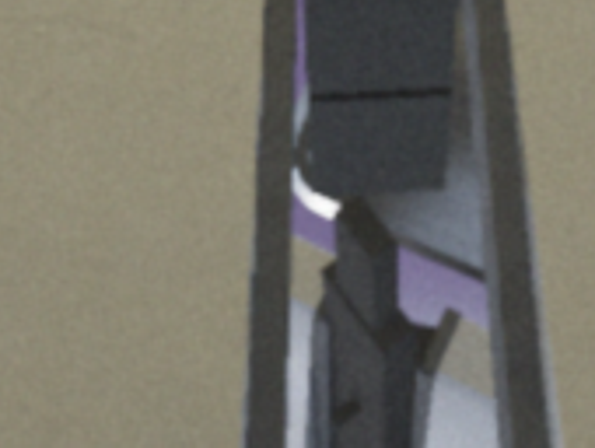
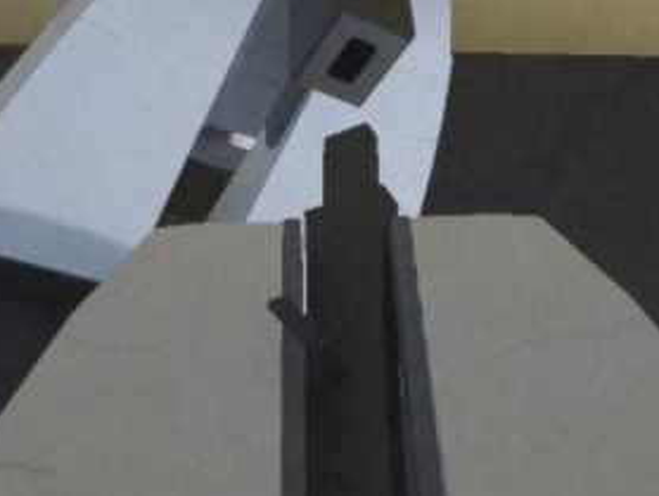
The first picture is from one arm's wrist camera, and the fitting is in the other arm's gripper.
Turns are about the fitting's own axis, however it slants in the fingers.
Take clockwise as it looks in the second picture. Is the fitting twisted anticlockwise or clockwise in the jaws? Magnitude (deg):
anticlockwise, 28 deg
